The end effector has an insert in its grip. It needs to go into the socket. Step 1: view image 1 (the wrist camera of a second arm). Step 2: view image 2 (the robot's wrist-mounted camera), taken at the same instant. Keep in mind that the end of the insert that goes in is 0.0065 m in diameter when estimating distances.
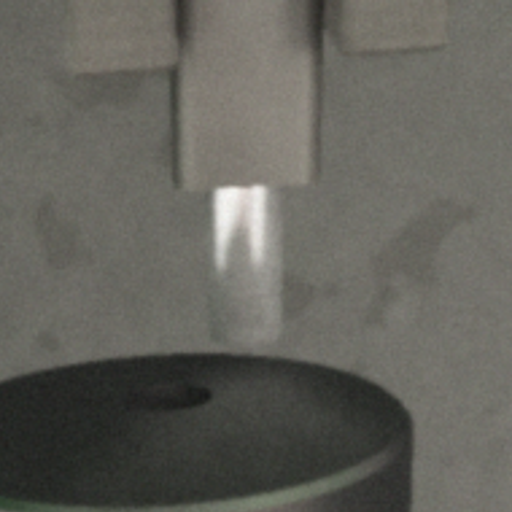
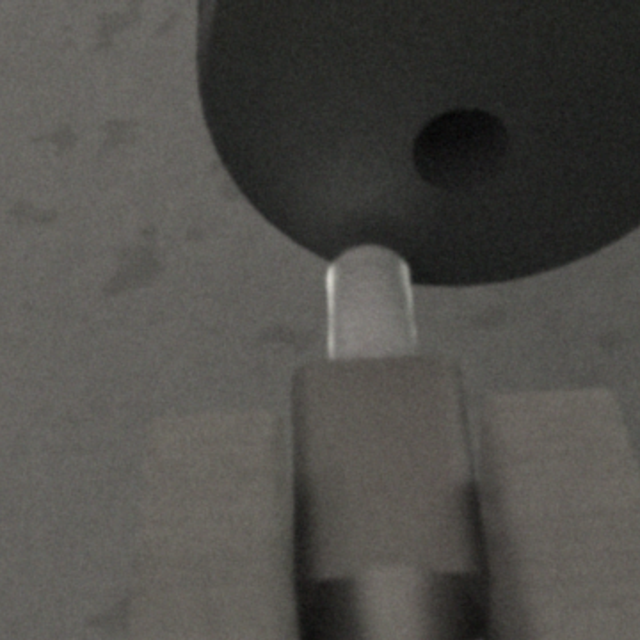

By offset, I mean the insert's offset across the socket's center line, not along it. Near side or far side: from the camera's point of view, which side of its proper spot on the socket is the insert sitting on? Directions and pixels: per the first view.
Far side

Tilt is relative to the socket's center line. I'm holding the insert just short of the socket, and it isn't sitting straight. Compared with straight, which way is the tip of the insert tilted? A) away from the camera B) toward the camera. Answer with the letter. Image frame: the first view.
A

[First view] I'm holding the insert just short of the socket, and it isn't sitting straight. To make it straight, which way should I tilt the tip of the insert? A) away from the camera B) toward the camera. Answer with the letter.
B

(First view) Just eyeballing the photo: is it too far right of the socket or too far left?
It's too far right.

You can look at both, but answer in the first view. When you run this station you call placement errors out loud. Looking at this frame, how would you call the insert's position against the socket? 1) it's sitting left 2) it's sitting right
2
